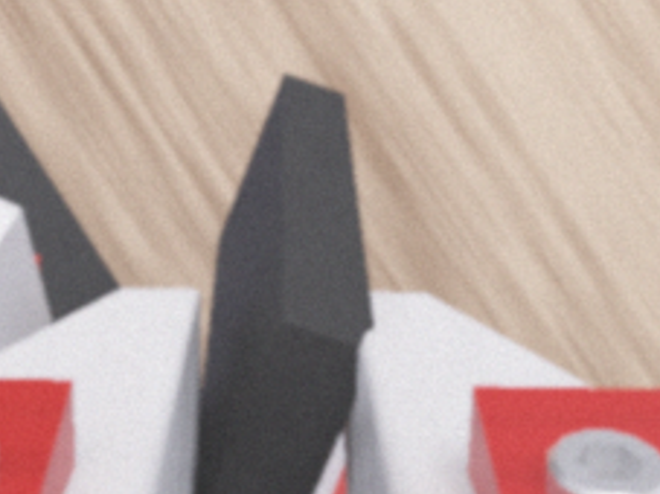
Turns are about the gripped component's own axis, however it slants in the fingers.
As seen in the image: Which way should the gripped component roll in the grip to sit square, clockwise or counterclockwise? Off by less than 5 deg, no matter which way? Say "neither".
Counterclockwise
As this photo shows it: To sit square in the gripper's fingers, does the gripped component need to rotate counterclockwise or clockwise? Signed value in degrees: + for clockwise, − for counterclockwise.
-19.6
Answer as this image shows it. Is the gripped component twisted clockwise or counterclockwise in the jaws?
Clockwise
